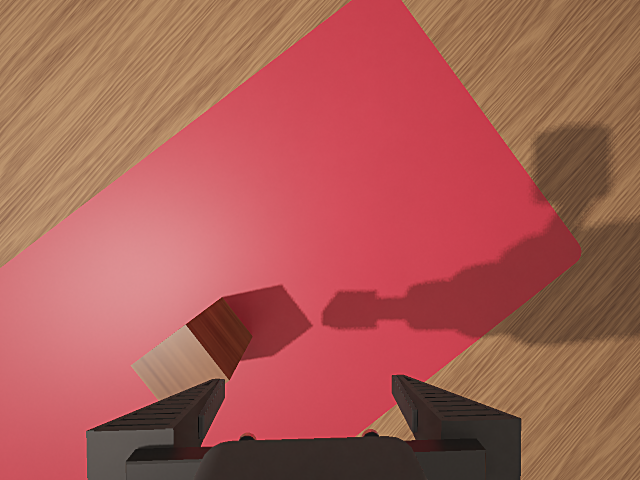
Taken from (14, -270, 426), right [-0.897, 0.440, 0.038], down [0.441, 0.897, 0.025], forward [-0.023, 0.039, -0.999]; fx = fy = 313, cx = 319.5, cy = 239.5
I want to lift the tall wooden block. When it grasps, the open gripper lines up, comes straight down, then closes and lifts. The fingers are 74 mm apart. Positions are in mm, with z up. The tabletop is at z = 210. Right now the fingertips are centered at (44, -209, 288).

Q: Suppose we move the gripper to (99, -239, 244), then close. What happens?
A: It's held firmly, and lifts cleanly.

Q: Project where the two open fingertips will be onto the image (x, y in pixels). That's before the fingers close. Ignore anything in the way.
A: (135, 346) and (264, 343)

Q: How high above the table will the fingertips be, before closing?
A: 34 mm
